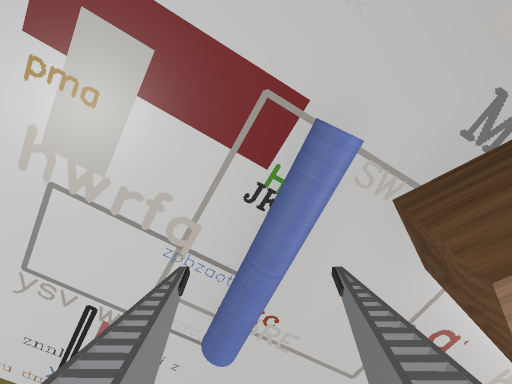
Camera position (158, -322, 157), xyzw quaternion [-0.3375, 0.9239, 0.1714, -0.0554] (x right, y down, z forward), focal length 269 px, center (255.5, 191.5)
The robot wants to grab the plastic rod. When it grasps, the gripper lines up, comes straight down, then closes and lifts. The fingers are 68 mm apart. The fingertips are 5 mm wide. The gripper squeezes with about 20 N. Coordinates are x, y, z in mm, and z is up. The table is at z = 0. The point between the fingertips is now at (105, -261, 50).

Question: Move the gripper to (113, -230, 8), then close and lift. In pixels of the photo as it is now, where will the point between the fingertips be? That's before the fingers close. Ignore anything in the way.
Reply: (220, 253)

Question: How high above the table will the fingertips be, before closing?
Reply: 8 mm

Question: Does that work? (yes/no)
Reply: no
